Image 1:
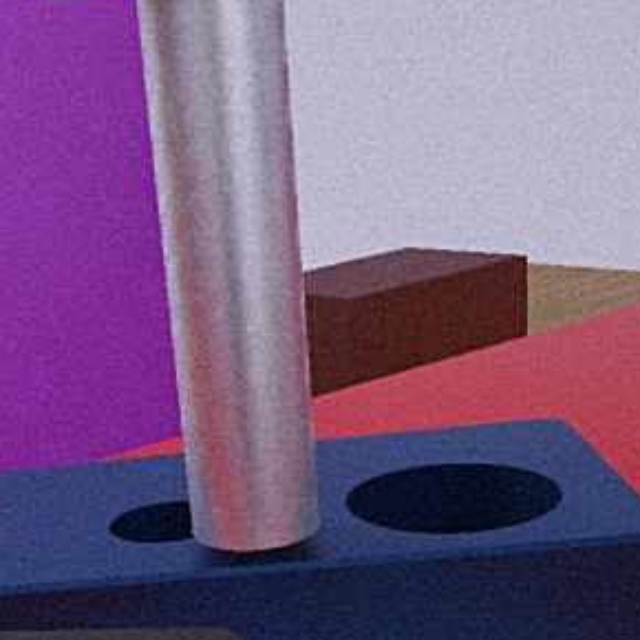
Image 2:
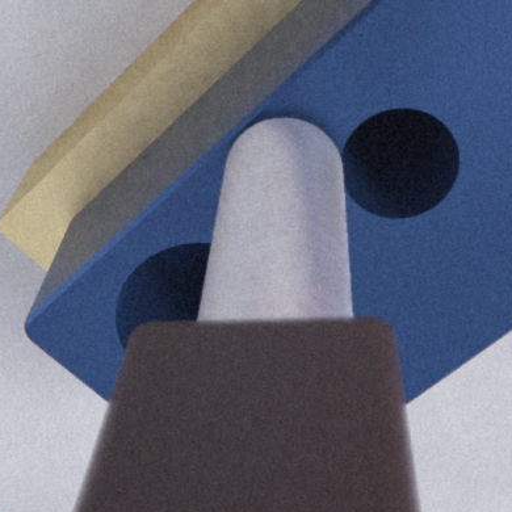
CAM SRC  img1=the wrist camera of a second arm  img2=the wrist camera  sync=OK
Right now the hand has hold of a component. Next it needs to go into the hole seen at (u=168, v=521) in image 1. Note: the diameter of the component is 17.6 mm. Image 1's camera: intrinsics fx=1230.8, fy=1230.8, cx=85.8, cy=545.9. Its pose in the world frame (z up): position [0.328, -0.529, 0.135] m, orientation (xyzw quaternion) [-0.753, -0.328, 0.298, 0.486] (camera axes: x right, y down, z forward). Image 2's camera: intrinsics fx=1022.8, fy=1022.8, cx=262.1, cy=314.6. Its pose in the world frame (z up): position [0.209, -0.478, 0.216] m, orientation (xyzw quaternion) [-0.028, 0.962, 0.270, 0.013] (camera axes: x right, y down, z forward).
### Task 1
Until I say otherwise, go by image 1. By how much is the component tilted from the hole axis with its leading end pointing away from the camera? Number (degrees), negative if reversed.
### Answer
0

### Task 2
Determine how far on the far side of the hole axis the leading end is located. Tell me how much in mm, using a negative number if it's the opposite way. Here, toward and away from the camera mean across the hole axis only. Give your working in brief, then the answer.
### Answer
Image 1: leading end at (256, 526), hole at (168, 521)
Image 2: leading end at (284, 173), hole at (399, 165)
Let g be the gap along the axis, d the offset away from image 1's camera, and s the offset to the right in image 1
s ≈ 12.6 mm
In image 1 it looks -2.2 mm out along the axis: 0.94 g + 0.34 d - 0.01 s = -2.2
In image 2 it looks -2.2 mm out along the axis: 0.4 g + 0.77 d + 0.49 s = -2.2
Solving: g = 2.1 mm, d = -12.0 mm
So: -12.0

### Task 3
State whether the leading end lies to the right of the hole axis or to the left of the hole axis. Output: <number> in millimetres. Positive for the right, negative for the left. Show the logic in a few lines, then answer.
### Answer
Leading end at (256, 526), hole at (168, 521)
Gap along the axis ≈ 2.2 mm
Pushed straight in, it lands at (257, 541)
Its miss has a component of 86.7 px to the right
Scale that way ≈ 6.87 px/mm
Offset = 86.7 / 6.87 = 12.6 mm
So: 12.6
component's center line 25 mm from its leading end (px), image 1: (240, 352)
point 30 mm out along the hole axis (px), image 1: (145, 324)
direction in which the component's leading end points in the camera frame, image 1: [0.13, 0.93, 0.35]
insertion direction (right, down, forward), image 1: [0.13, 0.93, 0.35]
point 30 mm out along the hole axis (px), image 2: (417, 258)
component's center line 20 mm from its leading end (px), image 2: (280, 233)
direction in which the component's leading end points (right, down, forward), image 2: [0.04, -0.52, 0.85]
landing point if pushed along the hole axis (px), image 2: (284, 168)
